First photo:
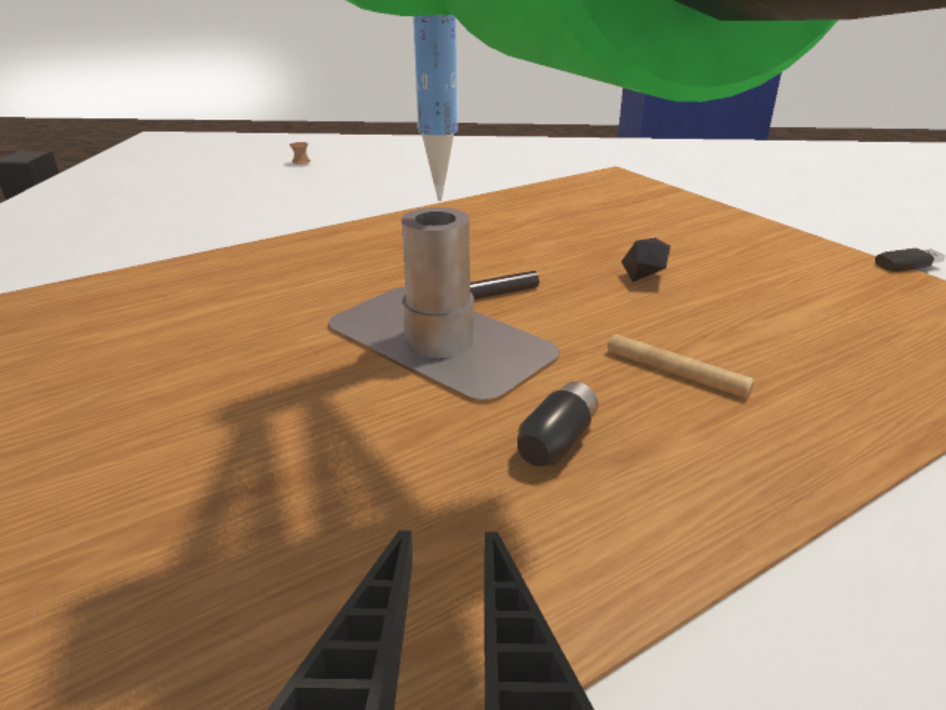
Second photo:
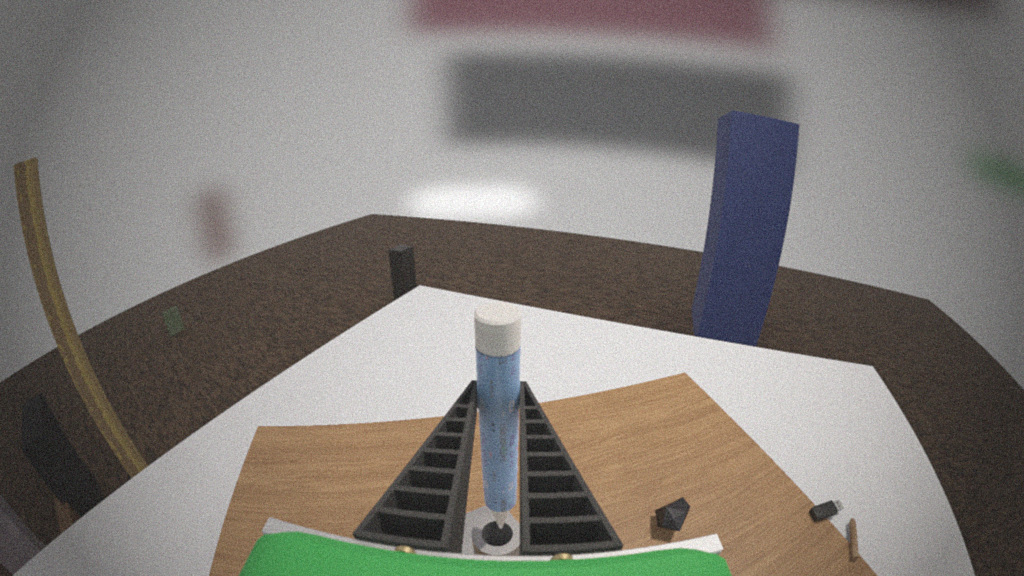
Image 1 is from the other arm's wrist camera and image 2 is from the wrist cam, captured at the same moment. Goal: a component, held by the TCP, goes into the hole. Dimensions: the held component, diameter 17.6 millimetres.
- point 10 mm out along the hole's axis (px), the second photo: [496, 525]
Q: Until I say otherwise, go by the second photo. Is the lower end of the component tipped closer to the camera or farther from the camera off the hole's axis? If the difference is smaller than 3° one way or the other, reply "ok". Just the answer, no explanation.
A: ok
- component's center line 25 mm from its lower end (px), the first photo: [438, 146]
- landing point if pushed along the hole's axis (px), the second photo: [500, 533]
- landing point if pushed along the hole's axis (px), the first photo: [440, 217]
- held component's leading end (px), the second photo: [500, 527]
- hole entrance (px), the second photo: [497, 533]
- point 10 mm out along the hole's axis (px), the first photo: [434, 197]
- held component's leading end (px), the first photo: [439, 200]
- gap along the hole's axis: 8.3 mm
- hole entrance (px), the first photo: [435, 218]
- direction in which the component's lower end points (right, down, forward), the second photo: [-0.01, 0.92, 0.39]
